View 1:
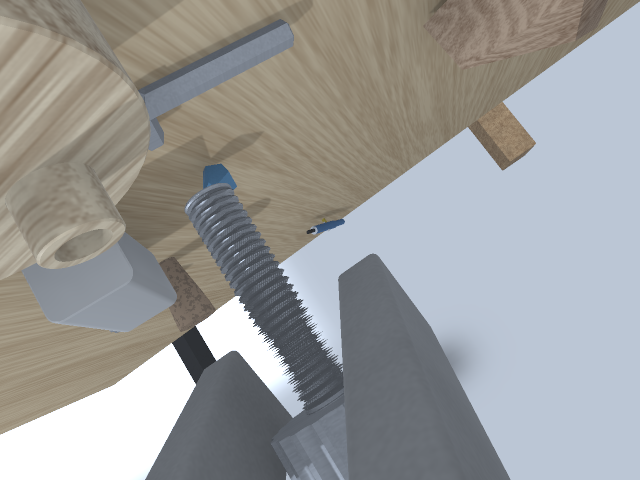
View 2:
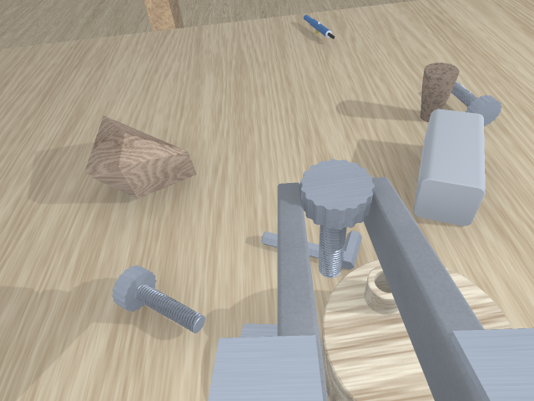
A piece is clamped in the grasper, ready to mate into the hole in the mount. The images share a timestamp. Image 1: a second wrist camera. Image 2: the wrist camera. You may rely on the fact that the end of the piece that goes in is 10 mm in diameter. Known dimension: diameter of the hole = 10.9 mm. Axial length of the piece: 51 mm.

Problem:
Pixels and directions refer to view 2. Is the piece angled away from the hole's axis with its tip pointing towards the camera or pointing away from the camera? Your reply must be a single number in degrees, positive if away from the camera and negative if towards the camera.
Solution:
1.2
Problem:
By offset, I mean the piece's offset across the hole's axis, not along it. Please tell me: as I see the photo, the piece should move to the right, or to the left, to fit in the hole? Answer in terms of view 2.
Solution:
To the right
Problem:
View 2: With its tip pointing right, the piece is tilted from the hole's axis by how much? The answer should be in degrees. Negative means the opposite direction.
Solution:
-0.7
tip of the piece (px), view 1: (207, 197)
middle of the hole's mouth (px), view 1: (84, 245)
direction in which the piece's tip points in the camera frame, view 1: [-0.54, -0.82, 0.20]
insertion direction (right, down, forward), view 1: [-0.55, -0.82, 0.18]
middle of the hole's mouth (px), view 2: (387, 281)
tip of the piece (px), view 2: (329, 268)
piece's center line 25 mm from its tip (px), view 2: (332, 232)
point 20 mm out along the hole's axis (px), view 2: (394, 253)
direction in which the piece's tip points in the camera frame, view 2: [0.09, 0.69, 0.72]
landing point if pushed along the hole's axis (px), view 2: (329, 276)
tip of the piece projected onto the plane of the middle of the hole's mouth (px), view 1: (191, 173)
